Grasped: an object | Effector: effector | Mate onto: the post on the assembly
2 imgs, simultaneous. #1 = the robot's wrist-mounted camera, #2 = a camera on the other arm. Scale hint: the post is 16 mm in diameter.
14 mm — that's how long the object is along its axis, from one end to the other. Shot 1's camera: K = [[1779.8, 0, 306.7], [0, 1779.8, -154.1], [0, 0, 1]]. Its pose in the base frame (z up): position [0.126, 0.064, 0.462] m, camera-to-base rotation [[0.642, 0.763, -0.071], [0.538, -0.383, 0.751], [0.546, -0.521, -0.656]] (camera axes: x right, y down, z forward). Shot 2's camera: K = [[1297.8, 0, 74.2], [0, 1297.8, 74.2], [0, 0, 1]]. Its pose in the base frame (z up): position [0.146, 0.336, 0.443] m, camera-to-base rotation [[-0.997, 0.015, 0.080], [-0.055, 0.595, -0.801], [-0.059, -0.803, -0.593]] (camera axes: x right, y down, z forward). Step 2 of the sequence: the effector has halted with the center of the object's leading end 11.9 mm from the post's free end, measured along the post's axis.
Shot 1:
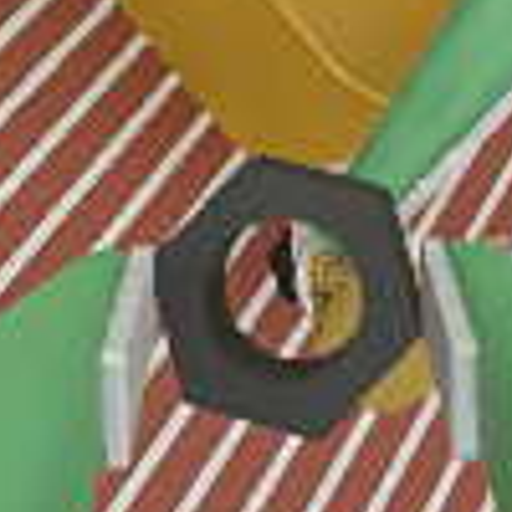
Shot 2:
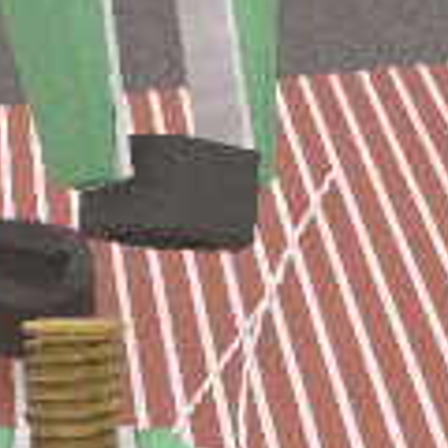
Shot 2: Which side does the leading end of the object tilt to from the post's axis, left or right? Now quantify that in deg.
left, 5°
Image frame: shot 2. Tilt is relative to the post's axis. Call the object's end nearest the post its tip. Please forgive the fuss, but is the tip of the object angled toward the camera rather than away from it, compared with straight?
Yes
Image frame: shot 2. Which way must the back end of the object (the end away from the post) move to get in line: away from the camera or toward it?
Toward it
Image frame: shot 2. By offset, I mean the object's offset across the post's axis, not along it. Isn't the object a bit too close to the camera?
No
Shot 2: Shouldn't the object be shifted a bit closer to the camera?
Yes
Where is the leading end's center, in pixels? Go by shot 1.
(298, 283)
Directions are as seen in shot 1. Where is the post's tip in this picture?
(382, 344)
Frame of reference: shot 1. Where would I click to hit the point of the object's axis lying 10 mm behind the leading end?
(286, 295)
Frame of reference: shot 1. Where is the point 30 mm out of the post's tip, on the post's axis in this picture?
(399, 396)
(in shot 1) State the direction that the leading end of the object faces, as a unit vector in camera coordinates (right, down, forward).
[0.12, 0.11, 0.99]
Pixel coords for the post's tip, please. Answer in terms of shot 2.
(74, 321)
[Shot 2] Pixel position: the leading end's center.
(162, 240)
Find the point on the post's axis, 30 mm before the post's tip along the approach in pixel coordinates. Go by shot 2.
(74, 120)
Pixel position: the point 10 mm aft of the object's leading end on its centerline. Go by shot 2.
(167, 174)
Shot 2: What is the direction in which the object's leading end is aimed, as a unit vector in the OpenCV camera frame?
[-0.09, 0.97, -0.23]
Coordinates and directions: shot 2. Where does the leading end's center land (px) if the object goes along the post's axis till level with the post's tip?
(163, 320)
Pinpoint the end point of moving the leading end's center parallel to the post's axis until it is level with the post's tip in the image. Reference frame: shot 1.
(297, 269)
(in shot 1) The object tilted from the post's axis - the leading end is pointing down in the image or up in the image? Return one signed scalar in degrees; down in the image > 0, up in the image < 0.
0
